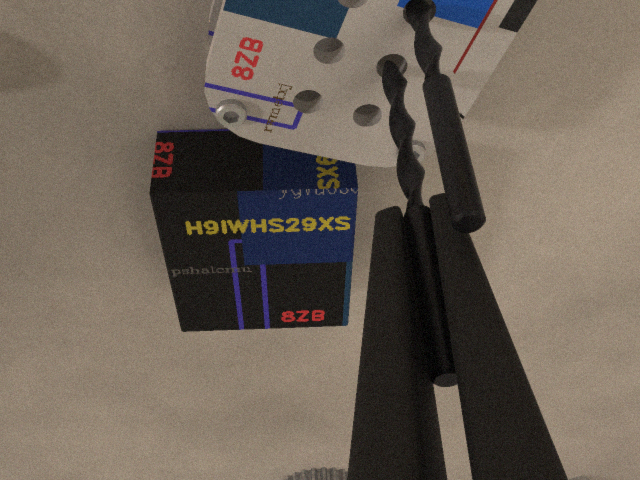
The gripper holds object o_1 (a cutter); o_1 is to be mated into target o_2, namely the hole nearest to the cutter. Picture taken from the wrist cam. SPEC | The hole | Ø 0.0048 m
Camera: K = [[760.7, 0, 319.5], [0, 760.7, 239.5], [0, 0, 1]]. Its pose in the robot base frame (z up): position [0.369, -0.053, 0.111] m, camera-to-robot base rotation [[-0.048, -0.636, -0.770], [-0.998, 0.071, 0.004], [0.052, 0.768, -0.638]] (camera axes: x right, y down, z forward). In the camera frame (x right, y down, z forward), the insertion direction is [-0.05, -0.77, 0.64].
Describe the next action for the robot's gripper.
It's lined up and straight, so push it straight in.

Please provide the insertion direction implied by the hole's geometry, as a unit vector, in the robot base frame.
[0.00, 0.00, -1.00]

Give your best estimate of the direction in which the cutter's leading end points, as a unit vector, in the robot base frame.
[0.00, 0.00, -1.00]
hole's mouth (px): (391, 66)
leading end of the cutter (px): (392, 68)
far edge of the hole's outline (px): (394, 78)
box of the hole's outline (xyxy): [376, 53, 407, 79]
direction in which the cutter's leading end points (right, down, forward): [-0.05, -0.77, 0.64]

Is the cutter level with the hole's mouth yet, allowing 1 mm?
yes
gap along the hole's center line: 0.0002 m
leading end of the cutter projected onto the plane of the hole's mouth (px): (392, 68)
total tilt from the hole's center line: 0°
